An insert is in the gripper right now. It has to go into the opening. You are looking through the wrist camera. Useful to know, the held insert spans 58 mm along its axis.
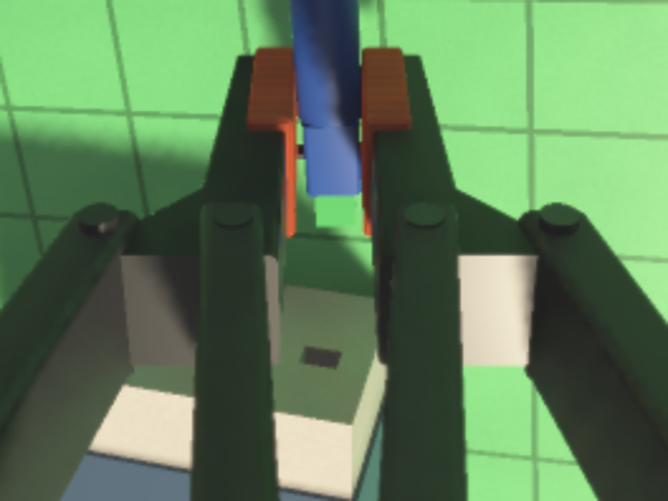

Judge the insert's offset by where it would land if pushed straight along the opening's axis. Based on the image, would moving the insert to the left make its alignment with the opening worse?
No
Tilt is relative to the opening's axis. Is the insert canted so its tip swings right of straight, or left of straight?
Right
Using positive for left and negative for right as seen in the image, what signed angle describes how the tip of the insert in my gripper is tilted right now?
-2°
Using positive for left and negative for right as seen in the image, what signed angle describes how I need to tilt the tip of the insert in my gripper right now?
2°
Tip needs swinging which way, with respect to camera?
Toward the camera.
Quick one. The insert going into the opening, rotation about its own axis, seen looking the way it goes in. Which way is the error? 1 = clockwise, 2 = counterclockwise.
2
